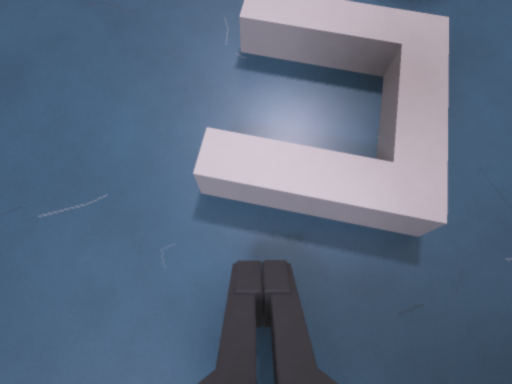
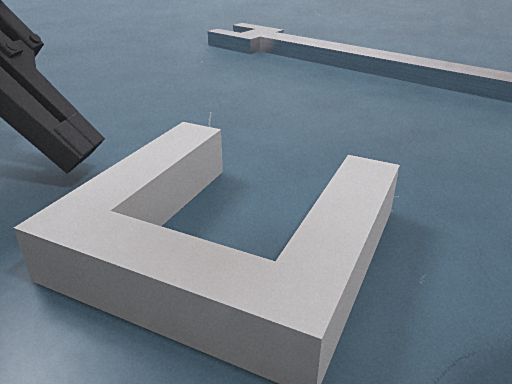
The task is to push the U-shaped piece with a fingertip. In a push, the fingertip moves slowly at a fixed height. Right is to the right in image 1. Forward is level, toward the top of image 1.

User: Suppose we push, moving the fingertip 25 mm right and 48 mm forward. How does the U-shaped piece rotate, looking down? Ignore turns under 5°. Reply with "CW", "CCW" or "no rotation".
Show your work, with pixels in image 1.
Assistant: The push goes from (261, 277) to (323, 155).
In image 1, it goes mostly up.
The center of mass is at (347, 106).
The push's line passes through the center of mass.
Pushing up, through the center of mass, slides it with almost no turn.
Answer: no rotation
